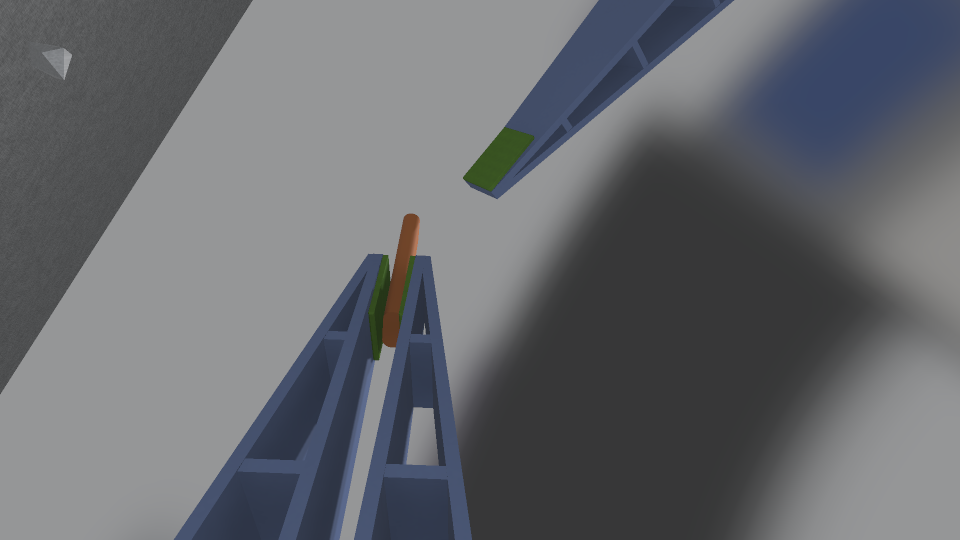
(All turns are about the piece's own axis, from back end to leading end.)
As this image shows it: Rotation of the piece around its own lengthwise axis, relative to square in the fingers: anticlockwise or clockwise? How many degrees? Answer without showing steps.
clockwise, 6°

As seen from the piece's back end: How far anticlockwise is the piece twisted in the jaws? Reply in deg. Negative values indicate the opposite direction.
-6
